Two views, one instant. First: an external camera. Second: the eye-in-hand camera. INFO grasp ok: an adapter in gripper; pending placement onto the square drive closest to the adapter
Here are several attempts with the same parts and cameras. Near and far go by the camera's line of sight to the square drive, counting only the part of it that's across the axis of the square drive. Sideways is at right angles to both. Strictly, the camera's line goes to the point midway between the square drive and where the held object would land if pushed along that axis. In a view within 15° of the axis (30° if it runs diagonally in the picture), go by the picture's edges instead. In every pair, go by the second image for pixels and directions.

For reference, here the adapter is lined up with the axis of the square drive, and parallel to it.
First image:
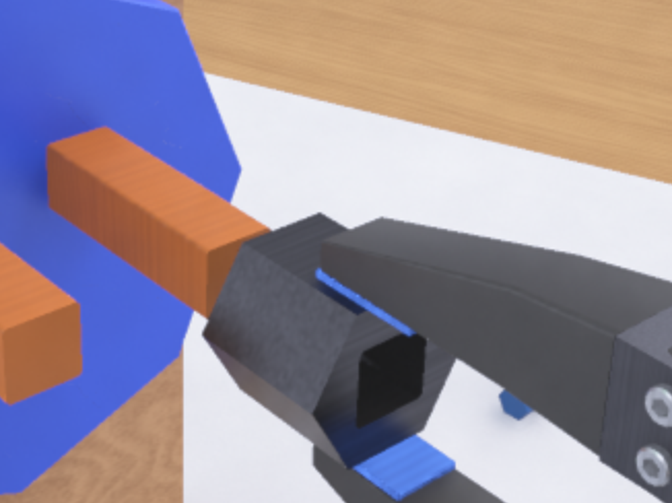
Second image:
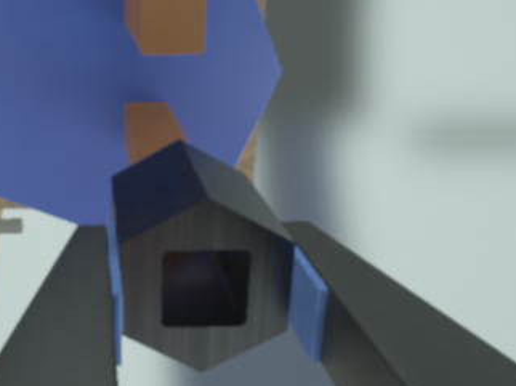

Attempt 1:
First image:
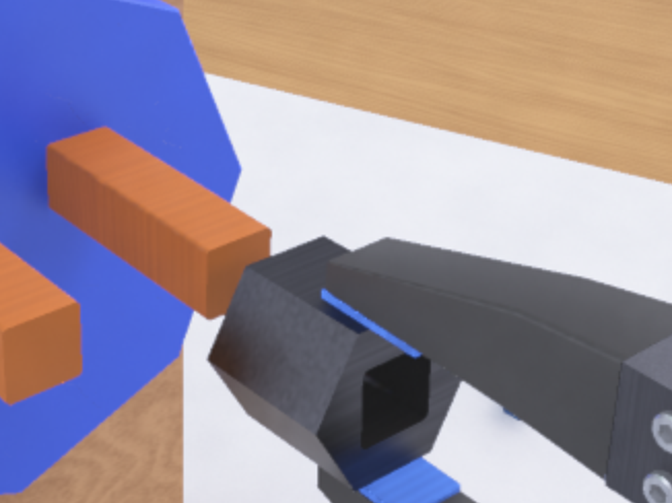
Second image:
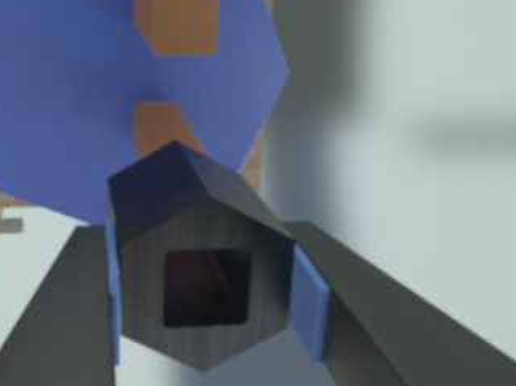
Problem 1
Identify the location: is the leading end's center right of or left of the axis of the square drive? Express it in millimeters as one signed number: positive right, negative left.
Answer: -3.3
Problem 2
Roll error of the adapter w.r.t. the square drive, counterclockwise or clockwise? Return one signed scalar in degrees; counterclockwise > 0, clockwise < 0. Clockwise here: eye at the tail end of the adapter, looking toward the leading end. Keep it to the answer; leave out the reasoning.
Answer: 0
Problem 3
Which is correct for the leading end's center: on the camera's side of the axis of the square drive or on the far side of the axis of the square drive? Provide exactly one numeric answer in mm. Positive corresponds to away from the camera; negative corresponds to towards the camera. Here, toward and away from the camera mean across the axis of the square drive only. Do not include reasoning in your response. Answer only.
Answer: -1.3
